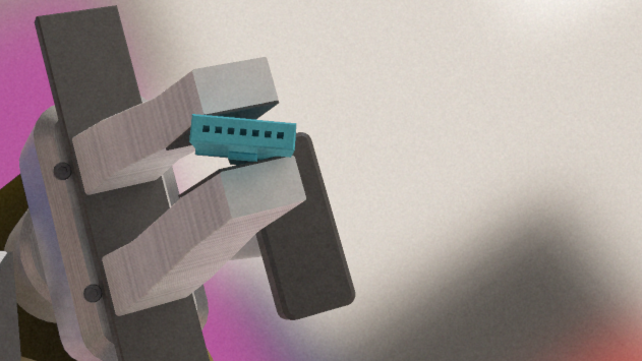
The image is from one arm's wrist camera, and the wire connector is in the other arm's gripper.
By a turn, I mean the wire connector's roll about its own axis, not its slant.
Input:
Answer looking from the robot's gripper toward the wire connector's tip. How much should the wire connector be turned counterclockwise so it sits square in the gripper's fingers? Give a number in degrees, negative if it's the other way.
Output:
-20
